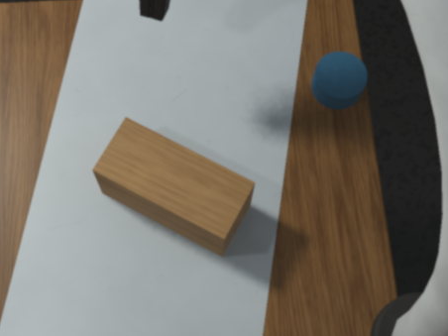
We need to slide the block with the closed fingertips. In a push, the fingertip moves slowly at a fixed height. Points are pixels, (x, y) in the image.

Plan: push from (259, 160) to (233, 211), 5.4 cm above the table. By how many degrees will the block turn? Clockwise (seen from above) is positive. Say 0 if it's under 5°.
24
